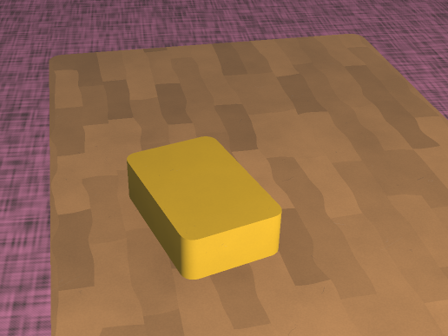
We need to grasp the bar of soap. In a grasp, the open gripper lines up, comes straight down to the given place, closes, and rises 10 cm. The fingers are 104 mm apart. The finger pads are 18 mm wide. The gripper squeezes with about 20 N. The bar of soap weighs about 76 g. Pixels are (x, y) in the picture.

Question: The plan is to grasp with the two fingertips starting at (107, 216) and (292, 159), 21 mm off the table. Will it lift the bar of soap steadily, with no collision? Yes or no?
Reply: Yes
